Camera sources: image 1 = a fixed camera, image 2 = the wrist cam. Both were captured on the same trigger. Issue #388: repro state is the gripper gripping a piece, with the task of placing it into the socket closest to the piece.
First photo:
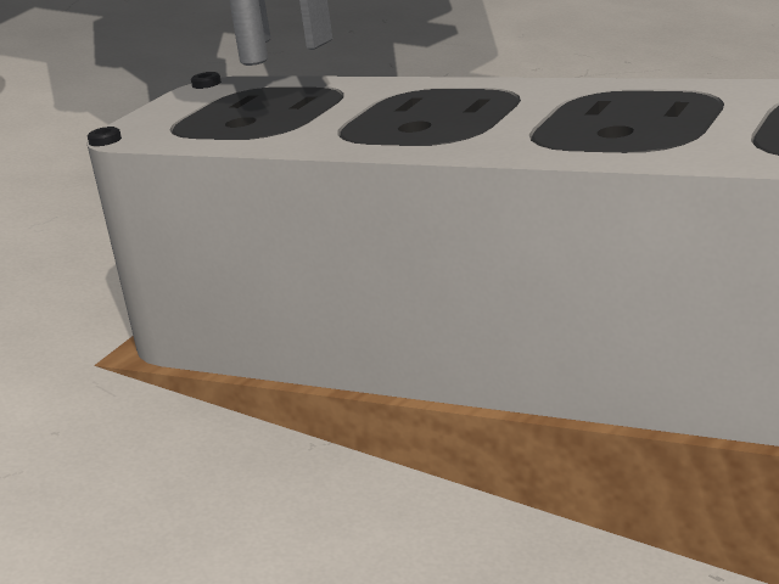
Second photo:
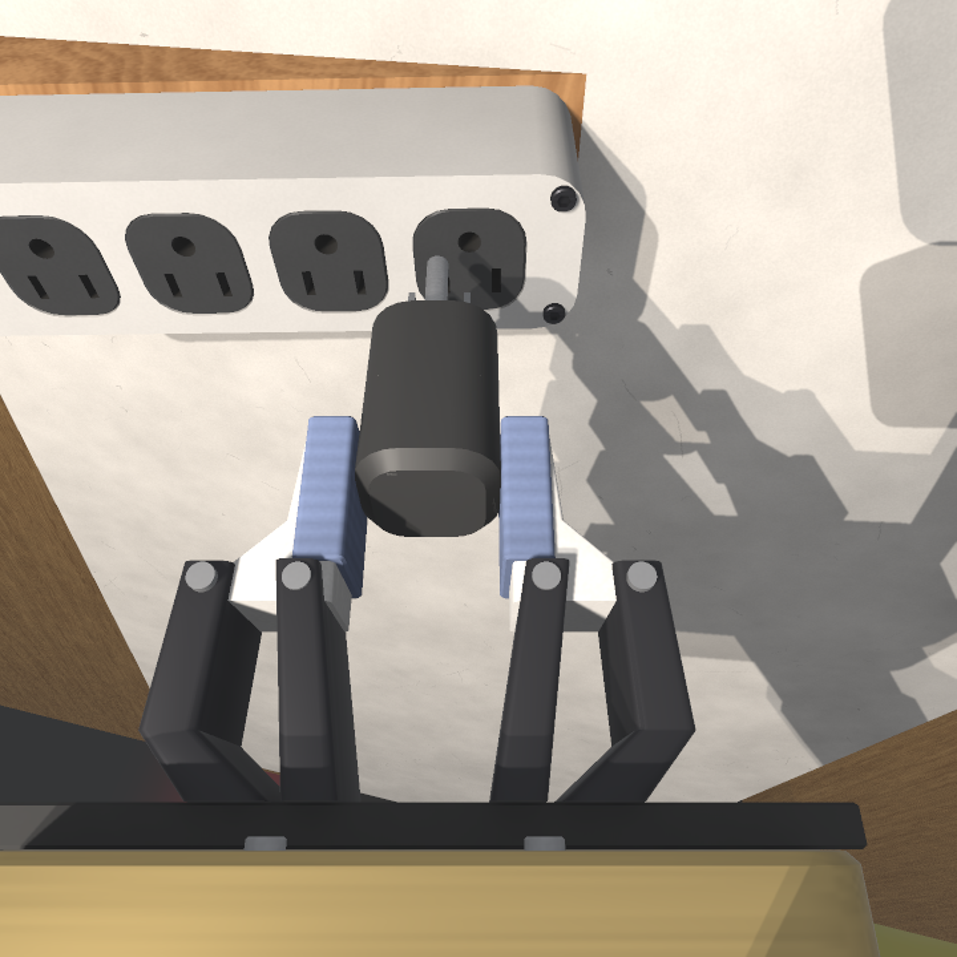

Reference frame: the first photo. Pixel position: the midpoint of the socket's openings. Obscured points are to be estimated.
(258, 111)
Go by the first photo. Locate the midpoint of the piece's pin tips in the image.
(273, 53)
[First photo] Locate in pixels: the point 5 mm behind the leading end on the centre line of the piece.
(268, 24)
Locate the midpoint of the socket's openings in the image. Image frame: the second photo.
(470, 263)
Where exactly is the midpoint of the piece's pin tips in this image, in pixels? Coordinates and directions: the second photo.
(439, 284)
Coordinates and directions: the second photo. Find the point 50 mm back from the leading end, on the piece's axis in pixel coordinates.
(431, 457)
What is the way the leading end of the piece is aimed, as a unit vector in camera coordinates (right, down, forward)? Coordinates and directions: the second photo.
[0.00, -0.81, 0.59]
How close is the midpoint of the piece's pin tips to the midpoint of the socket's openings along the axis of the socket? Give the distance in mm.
11.3 mm
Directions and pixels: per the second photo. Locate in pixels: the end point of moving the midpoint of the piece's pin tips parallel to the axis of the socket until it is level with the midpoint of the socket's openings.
(440, 254)
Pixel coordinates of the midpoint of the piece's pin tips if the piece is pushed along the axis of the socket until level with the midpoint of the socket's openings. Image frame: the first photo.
(284, 116)
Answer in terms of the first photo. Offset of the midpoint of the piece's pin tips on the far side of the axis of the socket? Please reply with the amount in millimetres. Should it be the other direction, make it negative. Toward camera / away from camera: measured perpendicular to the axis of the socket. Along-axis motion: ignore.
-6.1
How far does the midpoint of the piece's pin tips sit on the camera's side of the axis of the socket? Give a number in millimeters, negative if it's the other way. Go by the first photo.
+6.1
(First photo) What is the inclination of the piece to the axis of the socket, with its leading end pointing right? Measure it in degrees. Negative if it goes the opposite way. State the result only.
-0.8
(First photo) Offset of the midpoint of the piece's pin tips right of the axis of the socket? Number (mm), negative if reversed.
+4.3
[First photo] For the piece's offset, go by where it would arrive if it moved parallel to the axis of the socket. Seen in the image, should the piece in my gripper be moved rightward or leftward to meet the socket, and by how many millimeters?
Leftward, 4.3 mm
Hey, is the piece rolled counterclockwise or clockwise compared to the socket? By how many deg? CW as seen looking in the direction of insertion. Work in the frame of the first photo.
Clockwise, 1.0°
